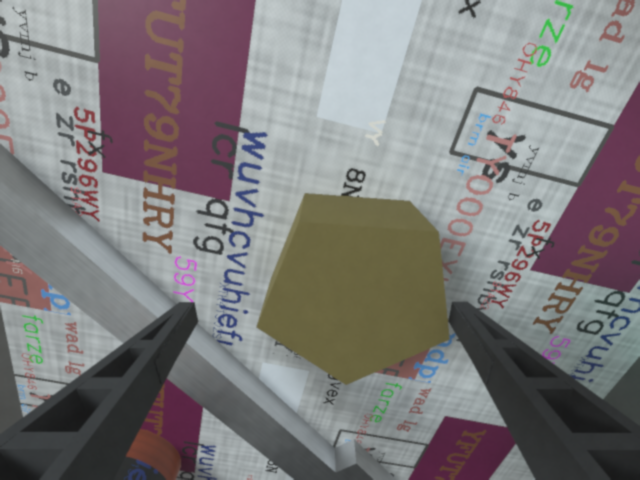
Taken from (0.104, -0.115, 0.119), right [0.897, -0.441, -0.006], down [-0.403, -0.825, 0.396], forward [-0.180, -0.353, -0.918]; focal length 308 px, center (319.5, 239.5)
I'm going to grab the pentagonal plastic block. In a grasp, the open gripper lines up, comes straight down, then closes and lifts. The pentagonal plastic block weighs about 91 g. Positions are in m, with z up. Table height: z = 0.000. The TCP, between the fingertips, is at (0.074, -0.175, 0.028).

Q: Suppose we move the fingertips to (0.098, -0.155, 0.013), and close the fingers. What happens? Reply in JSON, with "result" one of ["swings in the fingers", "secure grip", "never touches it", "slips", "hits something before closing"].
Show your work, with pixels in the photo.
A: Open fingertips: (232, 221) and (482, 220)
Their height above the table: 0.013 m
Way in: clear.
The fingers overlap it by 0.020 m from their tips.
Width at the pads: 0.048 m
Once gripped, the pads press on it about 20° from head-on.
Weight: about 91 g
Center of mass: (352, 281), 0.024 m horizontally from the middle of where it's gripped
The pads can hold that.
Answer: {"result": "secure grip"}

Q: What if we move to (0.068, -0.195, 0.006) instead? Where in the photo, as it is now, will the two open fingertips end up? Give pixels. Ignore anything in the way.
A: (227, 319) and (430, 319)

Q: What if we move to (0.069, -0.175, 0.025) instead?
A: (187, 312) and (433, 312)

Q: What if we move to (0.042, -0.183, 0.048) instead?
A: (105, 403) and (385, 403)

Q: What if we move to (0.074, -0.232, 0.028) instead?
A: (274, 410) and (489, 410)

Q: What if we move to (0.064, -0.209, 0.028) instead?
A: (224, 383) and (450, 383)

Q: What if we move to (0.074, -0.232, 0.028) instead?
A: (274, 410) and (488, 410)
